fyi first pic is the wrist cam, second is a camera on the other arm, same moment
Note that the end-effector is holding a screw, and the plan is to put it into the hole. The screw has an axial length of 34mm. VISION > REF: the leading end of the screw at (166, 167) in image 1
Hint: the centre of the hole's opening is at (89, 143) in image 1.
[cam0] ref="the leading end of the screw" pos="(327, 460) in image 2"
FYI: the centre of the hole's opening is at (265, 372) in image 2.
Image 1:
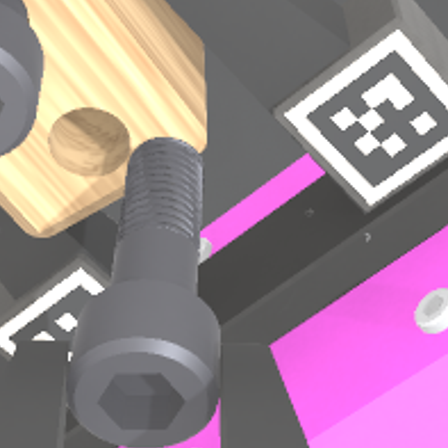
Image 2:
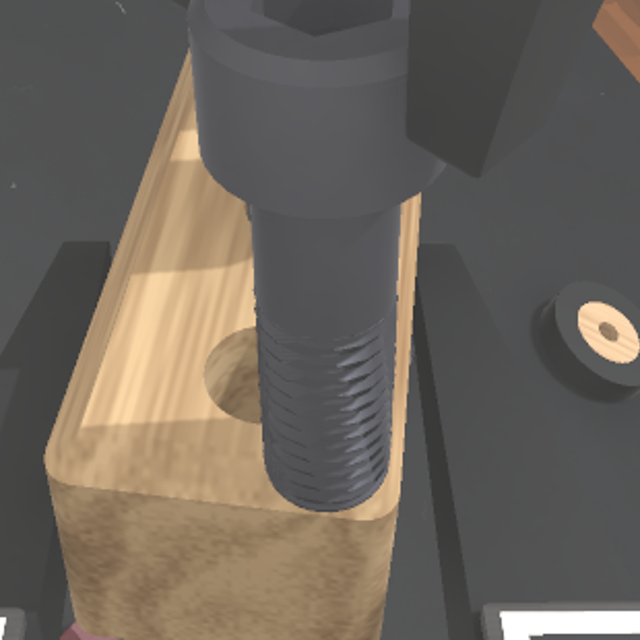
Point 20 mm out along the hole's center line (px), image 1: (77, 267)
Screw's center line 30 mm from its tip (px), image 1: (144, 370)
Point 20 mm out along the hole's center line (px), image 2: (267, 145)
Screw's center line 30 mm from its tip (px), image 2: (324, 61)
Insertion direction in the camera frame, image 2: [-0.04, 0.78, 0.63]
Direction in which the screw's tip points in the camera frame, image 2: [0.00, 0.80, 0.60]
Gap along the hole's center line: 0.3 mm
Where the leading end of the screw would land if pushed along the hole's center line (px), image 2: (326, 464)
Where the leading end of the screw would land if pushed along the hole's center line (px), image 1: (166, 165)

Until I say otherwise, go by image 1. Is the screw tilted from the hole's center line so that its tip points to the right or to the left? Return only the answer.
Right

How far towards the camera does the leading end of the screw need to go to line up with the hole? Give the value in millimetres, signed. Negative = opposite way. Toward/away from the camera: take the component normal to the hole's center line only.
+2.2

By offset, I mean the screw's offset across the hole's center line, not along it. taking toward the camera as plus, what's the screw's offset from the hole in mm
-2.2 mm

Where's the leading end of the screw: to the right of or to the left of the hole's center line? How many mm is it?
Right, 7.8 mm

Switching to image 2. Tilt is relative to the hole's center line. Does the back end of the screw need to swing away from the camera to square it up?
No

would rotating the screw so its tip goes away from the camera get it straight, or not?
yes
